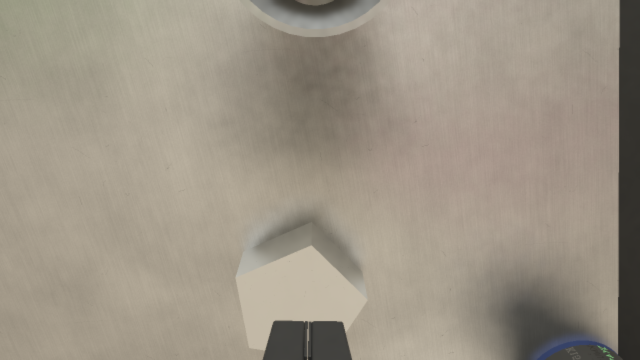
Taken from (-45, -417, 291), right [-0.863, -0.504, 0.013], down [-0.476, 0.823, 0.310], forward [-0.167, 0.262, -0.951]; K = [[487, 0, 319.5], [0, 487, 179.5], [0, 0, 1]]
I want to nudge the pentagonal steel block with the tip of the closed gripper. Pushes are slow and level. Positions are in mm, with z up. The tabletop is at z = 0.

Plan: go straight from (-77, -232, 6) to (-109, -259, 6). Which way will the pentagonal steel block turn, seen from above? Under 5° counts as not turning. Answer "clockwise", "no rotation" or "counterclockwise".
no rotation
